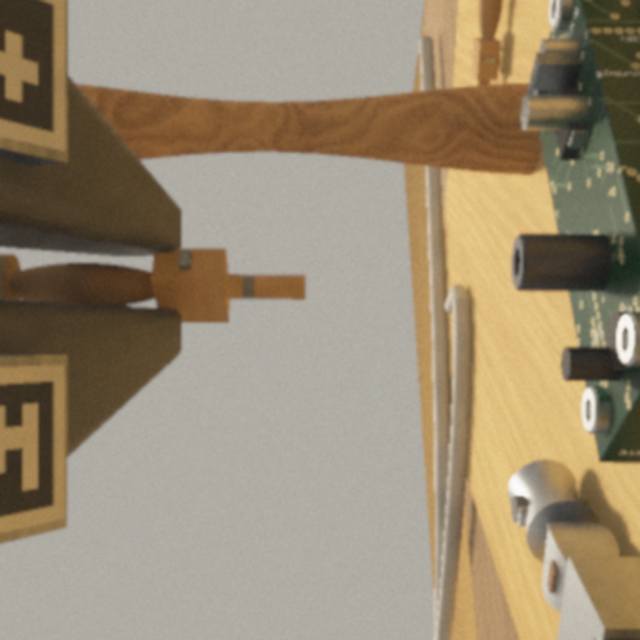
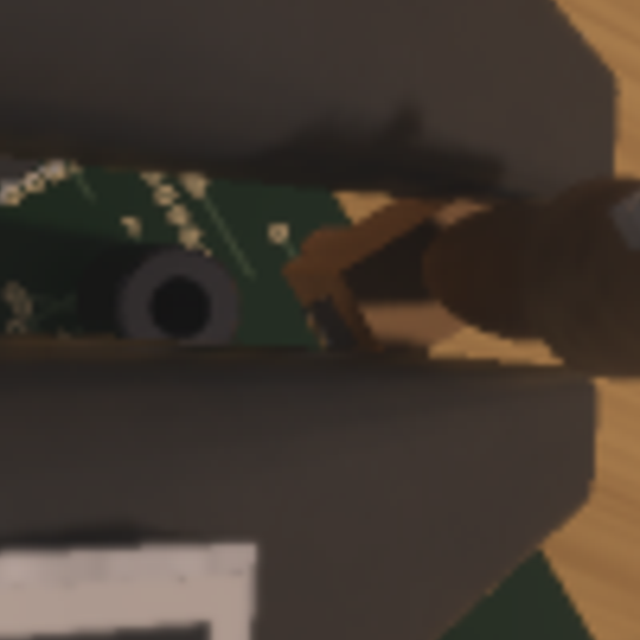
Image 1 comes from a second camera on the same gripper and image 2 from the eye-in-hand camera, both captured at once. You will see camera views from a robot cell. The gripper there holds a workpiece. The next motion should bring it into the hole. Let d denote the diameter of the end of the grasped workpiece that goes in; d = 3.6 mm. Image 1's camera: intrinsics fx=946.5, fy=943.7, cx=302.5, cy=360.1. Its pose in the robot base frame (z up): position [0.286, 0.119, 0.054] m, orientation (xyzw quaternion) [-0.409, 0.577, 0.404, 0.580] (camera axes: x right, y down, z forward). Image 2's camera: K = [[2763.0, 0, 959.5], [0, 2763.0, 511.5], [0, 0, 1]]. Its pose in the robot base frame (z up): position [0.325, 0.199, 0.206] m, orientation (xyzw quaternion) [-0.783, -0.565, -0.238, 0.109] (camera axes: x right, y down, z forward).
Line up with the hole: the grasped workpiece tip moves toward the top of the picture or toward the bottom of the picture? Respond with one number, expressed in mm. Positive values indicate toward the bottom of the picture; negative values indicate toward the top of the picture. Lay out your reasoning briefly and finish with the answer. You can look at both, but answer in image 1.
Tip at (305, 287), hole at (516, 262)
Gap along the axis ≈ 29.8 mm
Pushed straight in, it lands at (515, 289)
Its miss has a component of 27.0 px toward the bottom of the picture
Scale that way ≈ 7.07 px/mm
Offset = 27.0 / 7.07 = 3.8 mm
So: -3.8
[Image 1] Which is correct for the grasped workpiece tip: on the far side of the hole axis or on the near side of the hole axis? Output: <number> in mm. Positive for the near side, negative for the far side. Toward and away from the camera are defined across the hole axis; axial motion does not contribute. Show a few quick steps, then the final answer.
Image 1: tip at (305, 287), hole at (516, 262)
Image 2: tip at (329, 259), hole at (180, 307)
Let g be the gap along the axis, d the offset away from image 1's camera, and s the offset downward in image 1
s ≈ 3.8 mm
In image 1 it looks 29.2 mm out along the axis: 0.98 g + 0.22 d = 29.2
In image 2 it looks 7.6 mm out along the axis: 0.24 g + 0.97 d - 0.01 s = 7.6
Solving: g = 29.7 mm, d = 0.5 mm
So: -0.5
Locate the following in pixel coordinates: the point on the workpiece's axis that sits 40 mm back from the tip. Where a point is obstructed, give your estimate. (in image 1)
(23, 284)
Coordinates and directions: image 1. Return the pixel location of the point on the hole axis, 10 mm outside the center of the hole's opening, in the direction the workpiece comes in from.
(446, 261)
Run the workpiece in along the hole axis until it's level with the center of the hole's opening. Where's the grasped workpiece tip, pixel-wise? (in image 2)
(193, 250)
